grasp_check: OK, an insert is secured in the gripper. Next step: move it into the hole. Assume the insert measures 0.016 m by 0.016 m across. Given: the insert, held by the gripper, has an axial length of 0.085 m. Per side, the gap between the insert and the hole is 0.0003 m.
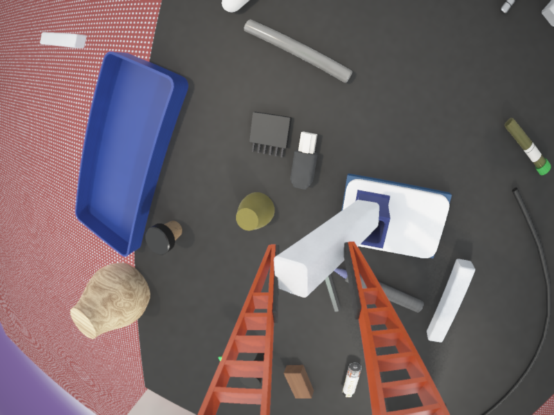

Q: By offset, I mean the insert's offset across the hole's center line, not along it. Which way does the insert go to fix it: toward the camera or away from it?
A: Away from the camera, 14.0 mm.
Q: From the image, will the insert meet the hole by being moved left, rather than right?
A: No
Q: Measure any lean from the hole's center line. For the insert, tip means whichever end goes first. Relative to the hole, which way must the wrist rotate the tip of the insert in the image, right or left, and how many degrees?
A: Left, 20.2 degrees
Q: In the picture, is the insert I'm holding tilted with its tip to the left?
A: No
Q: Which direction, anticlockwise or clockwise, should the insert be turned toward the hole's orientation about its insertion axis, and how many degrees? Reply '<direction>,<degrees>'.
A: clockwise,8.4
